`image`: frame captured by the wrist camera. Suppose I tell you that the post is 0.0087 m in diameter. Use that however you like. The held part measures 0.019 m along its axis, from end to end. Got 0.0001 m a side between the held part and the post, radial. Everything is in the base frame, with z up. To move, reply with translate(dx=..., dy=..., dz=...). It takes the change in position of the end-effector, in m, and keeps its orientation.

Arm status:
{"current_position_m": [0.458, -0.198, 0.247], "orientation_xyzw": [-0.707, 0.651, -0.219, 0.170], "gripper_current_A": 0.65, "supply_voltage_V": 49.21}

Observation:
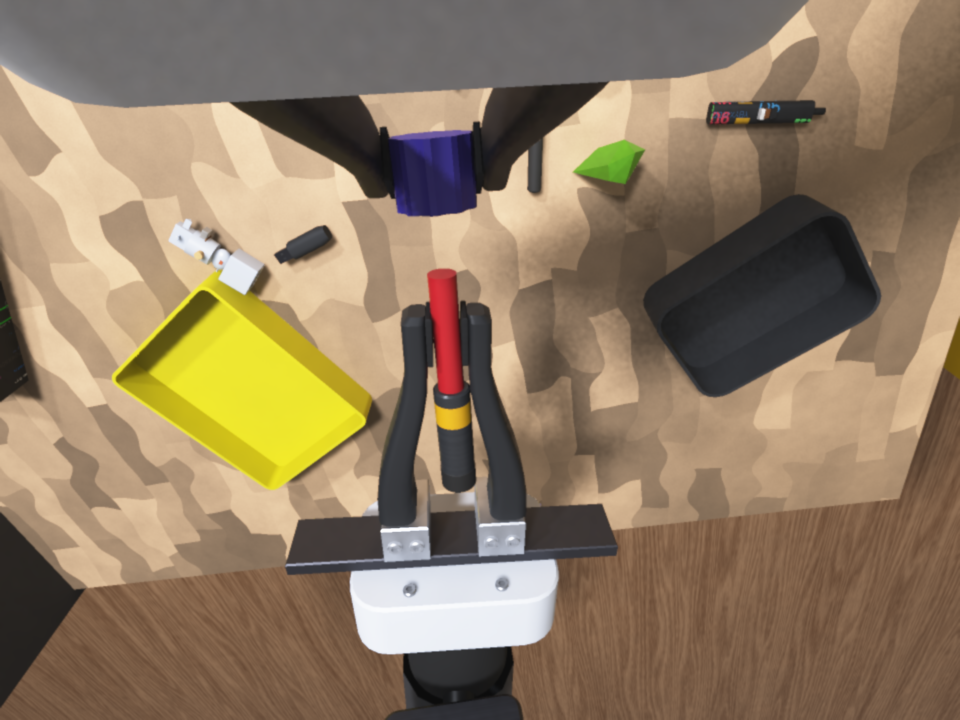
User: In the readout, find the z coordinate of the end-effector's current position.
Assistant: 0.247
